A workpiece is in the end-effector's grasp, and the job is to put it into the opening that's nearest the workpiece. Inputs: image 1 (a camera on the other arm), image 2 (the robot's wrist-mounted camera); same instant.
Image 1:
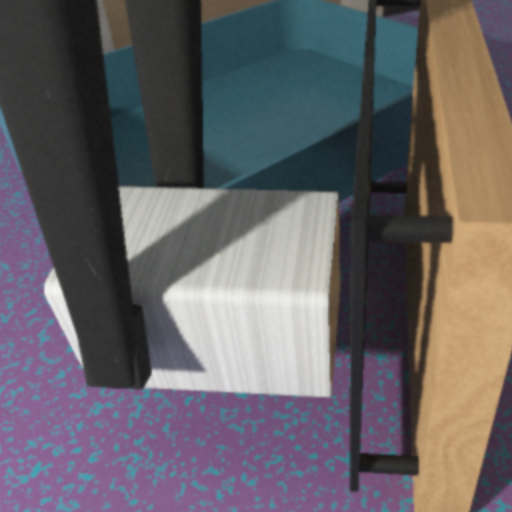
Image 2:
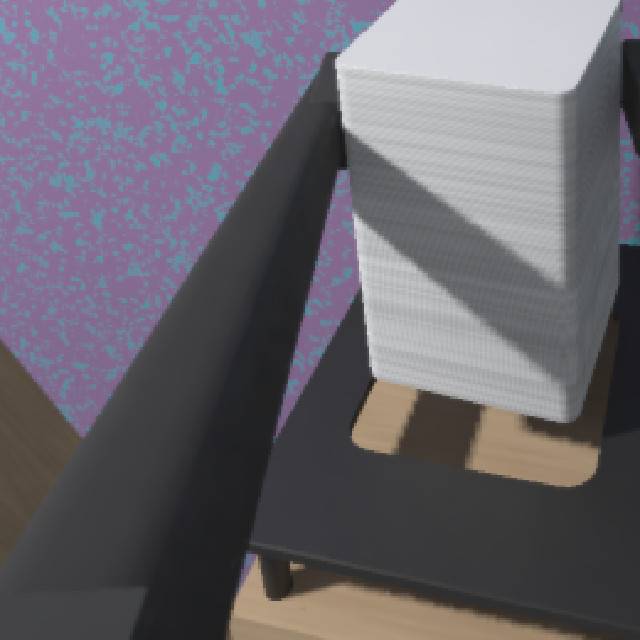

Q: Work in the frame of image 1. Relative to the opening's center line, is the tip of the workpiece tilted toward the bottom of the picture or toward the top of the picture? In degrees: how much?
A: 0°
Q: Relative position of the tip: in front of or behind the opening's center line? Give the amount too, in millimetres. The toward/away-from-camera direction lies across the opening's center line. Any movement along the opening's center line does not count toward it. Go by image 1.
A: behind, 4.7 mm
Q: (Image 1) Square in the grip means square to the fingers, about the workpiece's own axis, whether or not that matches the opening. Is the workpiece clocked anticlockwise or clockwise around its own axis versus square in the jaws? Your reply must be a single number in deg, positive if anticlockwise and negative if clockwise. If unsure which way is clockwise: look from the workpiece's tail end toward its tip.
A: -20
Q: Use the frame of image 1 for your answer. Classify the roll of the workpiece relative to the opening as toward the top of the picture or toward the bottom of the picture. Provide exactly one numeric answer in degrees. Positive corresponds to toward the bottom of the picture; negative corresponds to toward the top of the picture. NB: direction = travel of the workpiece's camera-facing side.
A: 4
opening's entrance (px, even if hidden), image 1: [356, 277]
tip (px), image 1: [335, 294]
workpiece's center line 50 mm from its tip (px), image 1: [153, 287]
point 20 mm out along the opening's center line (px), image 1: [280, 275]
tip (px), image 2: [501, 323]
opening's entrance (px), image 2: [493, 369]
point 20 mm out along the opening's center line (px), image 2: [489, 288]
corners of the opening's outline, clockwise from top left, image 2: [419, 277], [623, 306], [592, 492], [339, 444]
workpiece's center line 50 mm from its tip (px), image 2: [491, 106]
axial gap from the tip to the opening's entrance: 5.7 mm
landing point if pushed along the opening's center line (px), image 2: [502, 345]
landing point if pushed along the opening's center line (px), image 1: [356, 295]
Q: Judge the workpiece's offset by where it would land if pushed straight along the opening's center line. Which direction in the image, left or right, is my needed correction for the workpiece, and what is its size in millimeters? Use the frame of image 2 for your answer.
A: Left, 2.1 mm
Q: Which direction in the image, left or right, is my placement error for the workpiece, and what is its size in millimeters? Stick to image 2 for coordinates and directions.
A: Right, 2.1 mm
